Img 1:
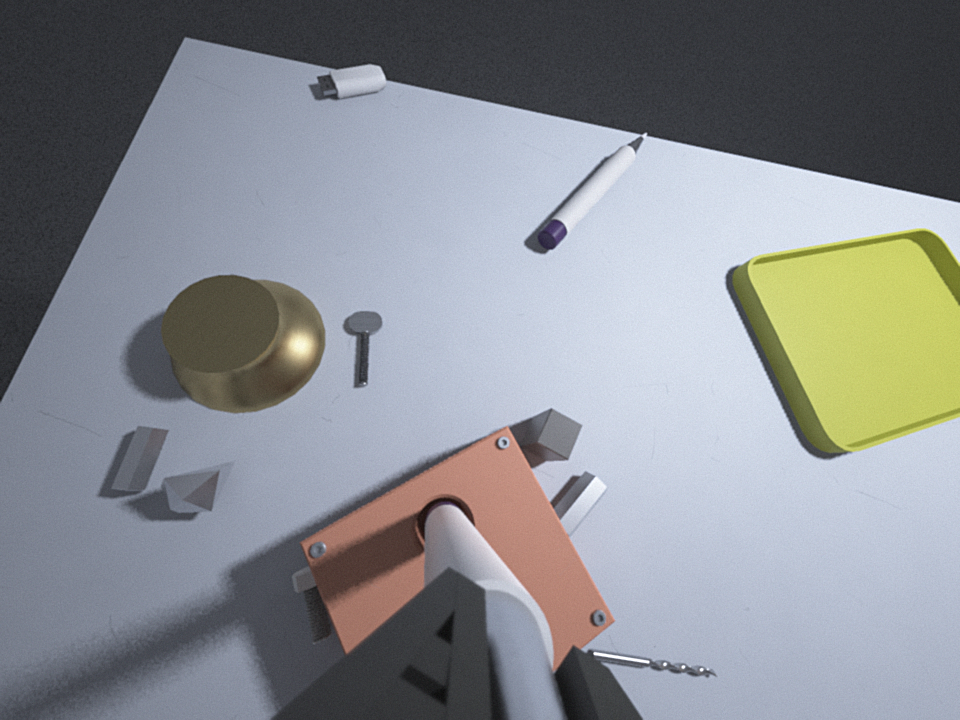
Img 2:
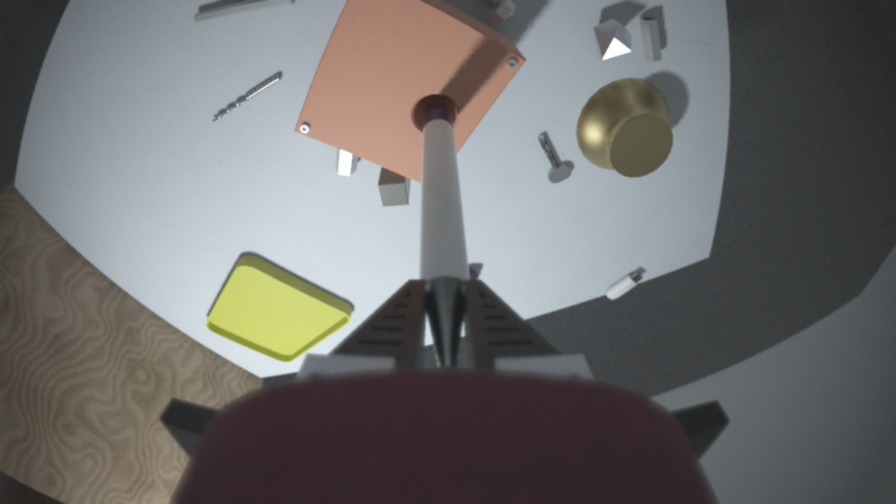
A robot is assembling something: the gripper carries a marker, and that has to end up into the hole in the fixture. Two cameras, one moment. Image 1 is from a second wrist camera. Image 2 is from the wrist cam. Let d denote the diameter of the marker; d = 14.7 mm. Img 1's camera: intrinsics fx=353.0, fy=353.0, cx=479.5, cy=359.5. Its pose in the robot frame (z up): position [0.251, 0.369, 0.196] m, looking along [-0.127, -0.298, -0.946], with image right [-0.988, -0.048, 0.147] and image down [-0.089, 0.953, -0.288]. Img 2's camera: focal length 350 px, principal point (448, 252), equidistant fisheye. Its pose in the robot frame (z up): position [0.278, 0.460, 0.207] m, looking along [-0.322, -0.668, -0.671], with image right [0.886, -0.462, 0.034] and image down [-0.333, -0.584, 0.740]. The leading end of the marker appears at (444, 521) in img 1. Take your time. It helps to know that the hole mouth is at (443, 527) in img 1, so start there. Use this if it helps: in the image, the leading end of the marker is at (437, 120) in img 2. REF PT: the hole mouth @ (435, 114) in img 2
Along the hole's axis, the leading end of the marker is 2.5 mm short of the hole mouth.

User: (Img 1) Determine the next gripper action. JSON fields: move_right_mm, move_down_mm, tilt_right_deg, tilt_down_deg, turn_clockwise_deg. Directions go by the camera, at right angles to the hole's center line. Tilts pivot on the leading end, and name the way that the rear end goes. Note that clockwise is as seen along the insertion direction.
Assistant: {"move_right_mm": 0.0, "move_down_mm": 2.5, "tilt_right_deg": 0, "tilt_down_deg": 0, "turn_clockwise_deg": 0}
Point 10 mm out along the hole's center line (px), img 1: (445, 532)
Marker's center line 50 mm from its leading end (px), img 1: (453, 549)
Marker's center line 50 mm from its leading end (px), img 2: (440, 177)
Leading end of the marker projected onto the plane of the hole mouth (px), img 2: (437, 118)
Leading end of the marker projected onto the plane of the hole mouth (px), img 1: (443, 520)
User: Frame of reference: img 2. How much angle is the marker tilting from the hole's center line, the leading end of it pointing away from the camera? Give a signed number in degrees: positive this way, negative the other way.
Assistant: 0
